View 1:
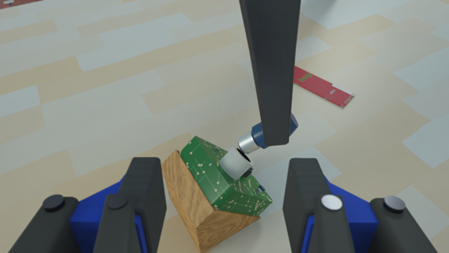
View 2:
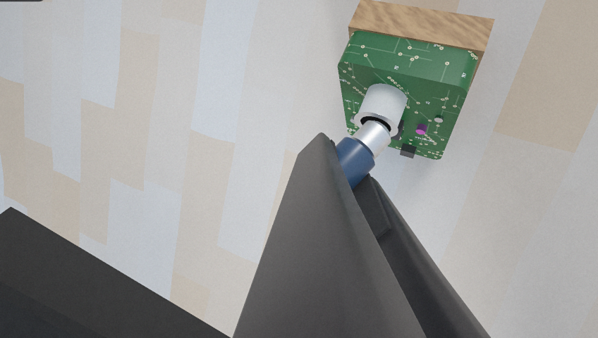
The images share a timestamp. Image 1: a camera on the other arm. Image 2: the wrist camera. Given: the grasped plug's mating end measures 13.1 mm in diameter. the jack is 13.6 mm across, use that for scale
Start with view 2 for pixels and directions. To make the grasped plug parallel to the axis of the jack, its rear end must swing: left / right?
right
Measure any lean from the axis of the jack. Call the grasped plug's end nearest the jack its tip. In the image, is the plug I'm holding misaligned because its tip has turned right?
Yes
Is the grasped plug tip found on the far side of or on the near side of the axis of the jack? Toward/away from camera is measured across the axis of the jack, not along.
near side
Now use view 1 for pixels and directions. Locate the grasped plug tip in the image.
(241, 146)
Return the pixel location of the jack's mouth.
(243, 155)
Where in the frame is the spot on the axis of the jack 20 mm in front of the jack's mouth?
(264, 134)
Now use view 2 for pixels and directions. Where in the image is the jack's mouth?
(375, 125)
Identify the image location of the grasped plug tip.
(381, 129)
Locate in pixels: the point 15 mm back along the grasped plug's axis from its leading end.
(356, 154)
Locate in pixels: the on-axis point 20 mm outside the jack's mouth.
(359, 165)
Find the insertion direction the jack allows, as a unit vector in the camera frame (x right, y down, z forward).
[0.39, -0.88, 0.28]
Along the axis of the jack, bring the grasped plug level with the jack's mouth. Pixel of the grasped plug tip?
(383, 122)
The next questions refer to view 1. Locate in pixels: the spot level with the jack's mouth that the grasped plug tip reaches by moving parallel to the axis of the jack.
(238, 150)
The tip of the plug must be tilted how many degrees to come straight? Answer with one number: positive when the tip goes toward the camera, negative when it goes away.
+13.7°
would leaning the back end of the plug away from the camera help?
yes
